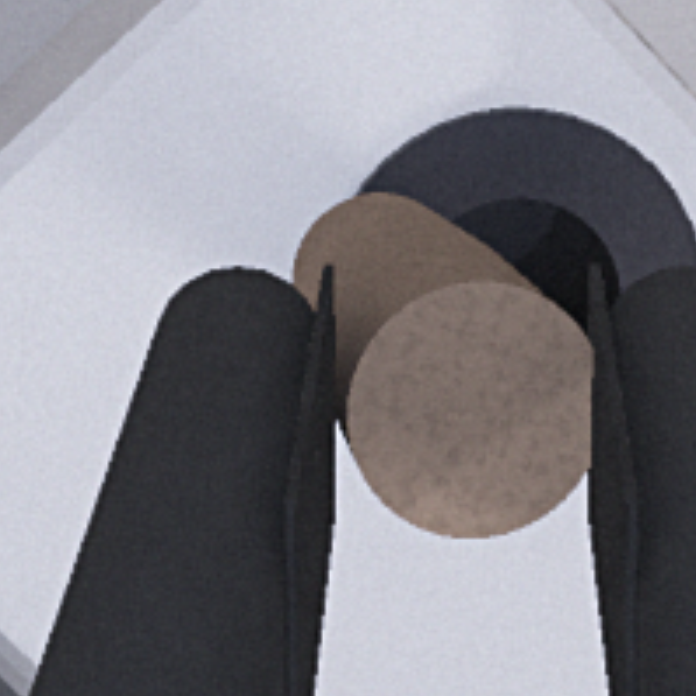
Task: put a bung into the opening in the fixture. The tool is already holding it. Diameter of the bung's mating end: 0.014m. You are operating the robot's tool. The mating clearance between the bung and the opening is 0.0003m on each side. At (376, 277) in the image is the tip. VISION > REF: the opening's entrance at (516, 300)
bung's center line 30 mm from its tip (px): (456, 383)
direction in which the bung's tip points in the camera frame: [-0.18, -0.12, 0.98]
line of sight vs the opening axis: 16 degrees
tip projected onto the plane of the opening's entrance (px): (374, 268)
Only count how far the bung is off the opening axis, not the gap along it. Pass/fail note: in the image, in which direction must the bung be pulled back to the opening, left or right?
Right
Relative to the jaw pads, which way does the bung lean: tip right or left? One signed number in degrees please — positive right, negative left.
-11
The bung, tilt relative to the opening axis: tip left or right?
left
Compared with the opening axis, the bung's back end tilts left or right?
right
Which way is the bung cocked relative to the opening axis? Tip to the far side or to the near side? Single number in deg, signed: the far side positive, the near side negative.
0
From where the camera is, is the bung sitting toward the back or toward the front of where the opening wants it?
front
